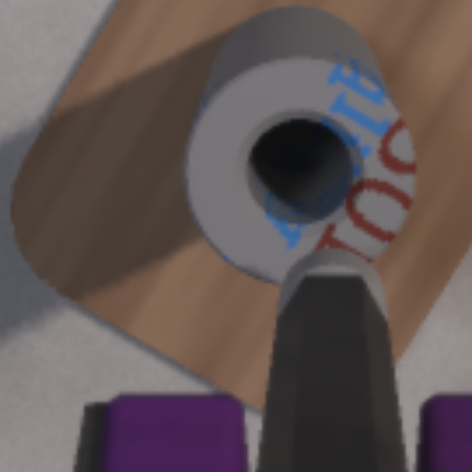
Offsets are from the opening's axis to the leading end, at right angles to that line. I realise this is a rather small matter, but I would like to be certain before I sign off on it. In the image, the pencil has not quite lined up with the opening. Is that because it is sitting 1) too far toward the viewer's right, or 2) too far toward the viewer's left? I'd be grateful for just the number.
1
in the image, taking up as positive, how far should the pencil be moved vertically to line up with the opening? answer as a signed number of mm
+9 mm
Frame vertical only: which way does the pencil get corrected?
Toward the top
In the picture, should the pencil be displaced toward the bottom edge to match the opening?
No
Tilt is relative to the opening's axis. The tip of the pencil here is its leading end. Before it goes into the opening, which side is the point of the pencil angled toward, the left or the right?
It's angled toward the right.
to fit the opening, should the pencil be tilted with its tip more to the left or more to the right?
left
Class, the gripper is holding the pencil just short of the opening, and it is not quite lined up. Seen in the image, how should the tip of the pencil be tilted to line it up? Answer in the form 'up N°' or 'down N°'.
up 2°
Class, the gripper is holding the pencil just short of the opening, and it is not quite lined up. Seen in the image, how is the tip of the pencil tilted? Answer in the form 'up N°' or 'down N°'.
down 2°
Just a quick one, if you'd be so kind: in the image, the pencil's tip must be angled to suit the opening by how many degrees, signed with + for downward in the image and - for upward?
-2°
